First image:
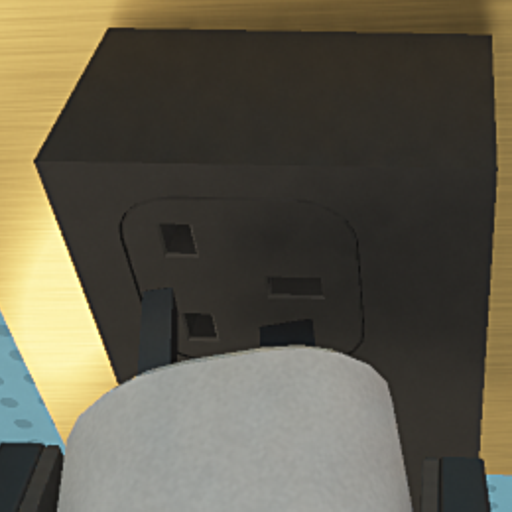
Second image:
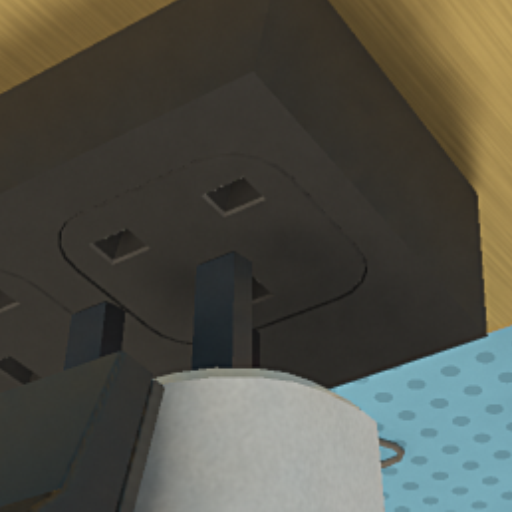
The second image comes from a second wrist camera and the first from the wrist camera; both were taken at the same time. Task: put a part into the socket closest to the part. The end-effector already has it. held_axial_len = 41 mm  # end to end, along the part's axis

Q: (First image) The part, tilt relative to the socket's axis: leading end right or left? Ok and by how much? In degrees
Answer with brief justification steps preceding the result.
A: Leading end at x=236, y=336
20 mm back along its center line: x=241, y=461
If it were straight, that would be at x=205, y=465
The difference has a component of 33.8 px right
At about 7.53 px/mm, that's 33.8 / 7.53 = 4.5 mm
Its rear end leans asin(4.5 / 20) = 13° that way, so its leading end points left
Answer: Left, 13°
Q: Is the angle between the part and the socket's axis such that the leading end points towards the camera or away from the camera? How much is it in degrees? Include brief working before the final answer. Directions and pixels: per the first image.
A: If it were straight, the part would be seen about 57° from end-on
It's seen about 54° from end-on
Its rear end leans 57 - 54 = 3° towards the camera, so its leading end points away from the camera
Answer: Away, 3°
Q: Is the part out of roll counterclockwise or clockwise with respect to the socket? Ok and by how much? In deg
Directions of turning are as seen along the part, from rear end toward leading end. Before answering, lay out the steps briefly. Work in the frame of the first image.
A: Across its leading end, its midline runs from x=158, y=349 to x=312, y=324
Matched to the socket, that would run from x=158, y=350 to x=312, y=322
So it's rolled about 2° clockwise
Answer: Clockwise, 2°
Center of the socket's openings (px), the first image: x=248, y=287
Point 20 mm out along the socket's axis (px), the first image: x=220, y=402
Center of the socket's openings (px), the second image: x=214, y=258
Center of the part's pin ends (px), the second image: x=203, y=308
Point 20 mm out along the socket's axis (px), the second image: x=186, y=375
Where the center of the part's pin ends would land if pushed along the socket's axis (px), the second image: x=214, y=258
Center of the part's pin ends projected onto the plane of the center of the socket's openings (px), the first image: x=248, y=287
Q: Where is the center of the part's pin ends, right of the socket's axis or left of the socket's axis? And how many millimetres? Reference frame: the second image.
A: Right, 0.1 mm
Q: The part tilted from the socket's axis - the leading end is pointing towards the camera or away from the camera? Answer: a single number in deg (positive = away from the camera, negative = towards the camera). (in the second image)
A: -9
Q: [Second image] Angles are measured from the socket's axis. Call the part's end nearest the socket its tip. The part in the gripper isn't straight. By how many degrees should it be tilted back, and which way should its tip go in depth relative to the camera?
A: 9°, tip away from the camera
